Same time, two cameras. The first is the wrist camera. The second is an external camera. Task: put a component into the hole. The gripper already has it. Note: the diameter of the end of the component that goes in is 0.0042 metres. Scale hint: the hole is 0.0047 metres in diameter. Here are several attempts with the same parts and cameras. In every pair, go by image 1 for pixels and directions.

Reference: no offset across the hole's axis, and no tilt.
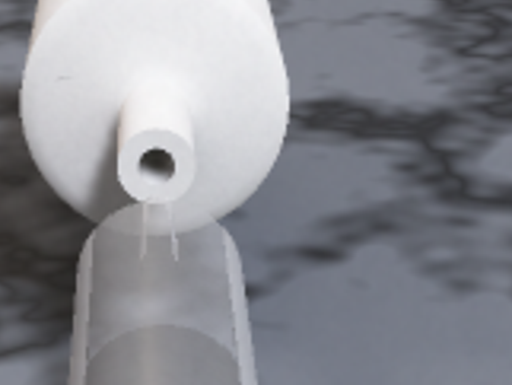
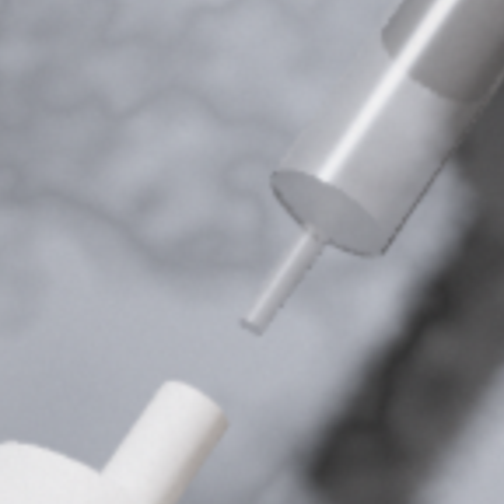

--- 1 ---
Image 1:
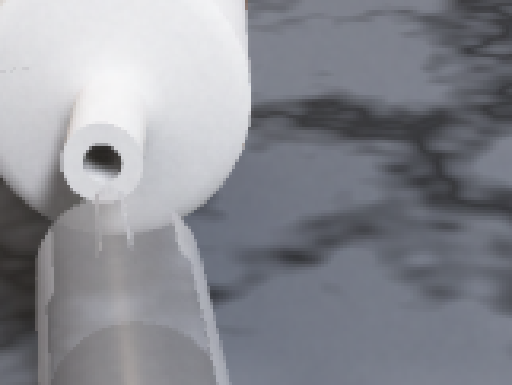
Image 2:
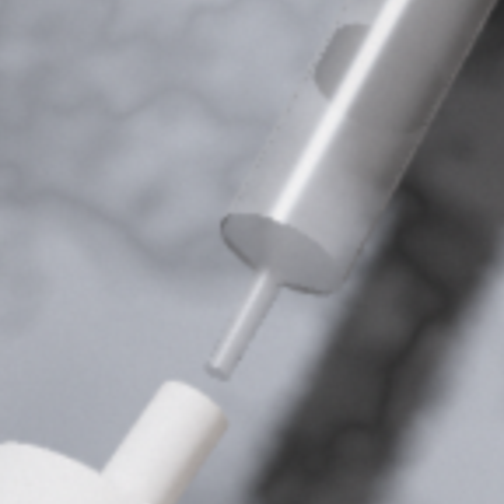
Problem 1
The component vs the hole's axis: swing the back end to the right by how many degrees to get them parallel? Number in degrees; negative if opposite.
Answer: -6
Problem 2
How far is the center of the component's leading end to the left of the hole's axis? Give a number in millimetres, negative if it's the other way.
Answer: -1.4
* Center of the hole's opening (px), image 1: (102, 163)
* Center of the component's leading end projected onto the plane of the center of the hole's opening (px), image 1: (111, 180)

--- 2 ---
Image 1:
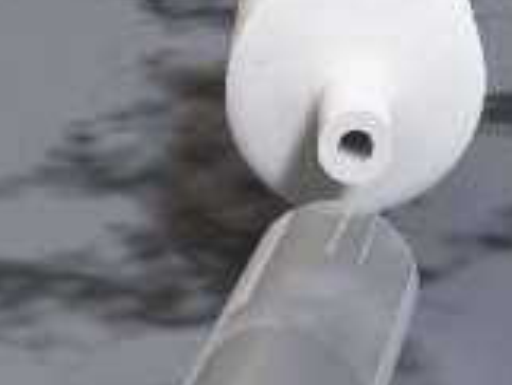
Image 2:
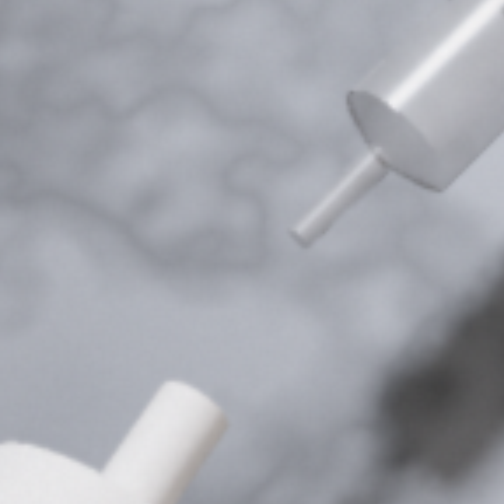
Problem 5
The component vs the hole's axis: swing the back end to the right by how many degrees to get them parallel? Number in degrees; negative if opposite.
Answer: +11
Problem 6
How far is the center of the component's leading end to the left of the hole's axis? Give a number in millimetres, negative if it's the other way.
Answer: -0.8
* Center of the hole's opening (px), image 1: (355, 147)
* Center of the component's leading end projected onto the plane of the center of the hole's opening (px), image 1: (361, 130)

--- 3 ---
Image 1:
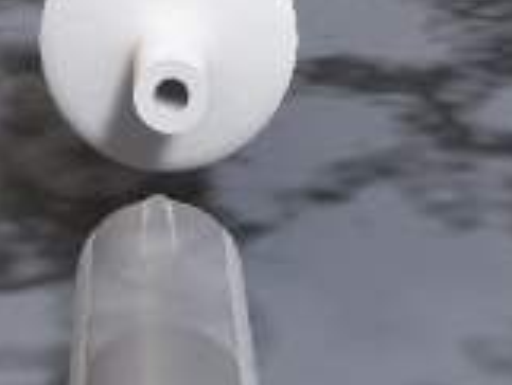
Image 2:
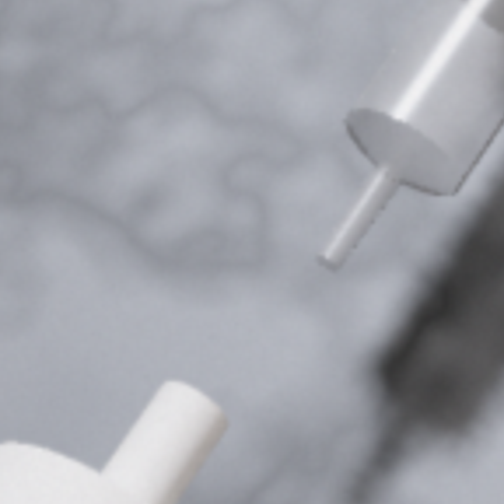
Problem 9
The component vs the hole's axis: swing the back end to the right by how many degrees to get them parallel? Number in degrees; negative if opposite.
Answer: 0
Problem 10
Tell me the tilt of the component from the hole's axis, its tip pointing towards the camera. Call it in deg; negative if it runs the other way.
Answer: 0
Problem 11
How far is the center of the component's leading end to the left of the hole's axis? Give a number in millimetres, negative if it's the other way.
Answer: +2.2
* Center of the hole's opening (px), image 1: (171, 96)
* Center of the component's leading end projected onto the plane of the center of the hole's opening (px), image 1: (155, 126)
